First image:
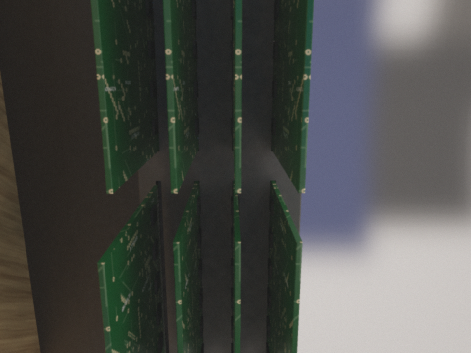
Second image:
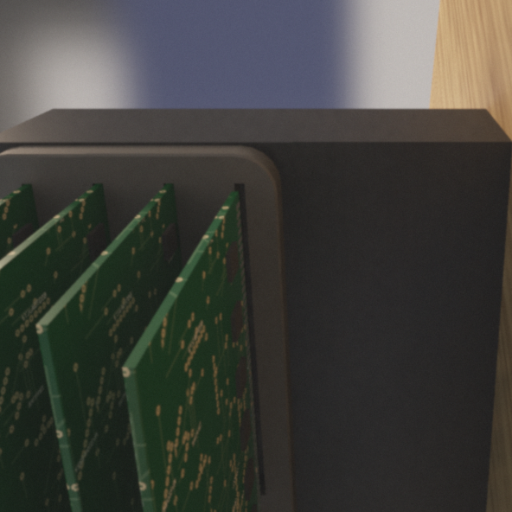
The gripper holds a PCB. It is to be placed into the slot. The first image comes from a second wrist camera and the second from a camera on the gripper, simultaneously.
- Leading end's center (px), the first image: (161, 283)
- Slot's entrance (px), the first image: (163, 277)
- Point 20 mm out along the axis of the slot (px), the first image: (154, 303)
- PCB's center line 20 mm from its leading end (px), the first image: (152, 310)
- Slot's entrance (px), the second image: (251, 353)
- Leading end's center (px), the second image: (247, 364)
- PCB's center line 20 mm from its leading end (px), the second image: (231, 417)
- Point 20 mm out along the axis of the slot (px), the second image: (236, 403)
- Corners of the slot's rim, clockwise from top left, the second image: (234, 189), (244, 189), (265, 491), (256, 491)
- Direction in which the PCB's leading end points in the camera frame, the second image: [-0.01, -0.33, 0.94]
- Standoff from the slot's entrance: 5 mm
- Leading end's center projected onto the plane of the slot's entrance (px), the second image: (251, 353)
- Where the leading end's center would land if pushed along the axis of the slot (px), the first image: (163, 278)
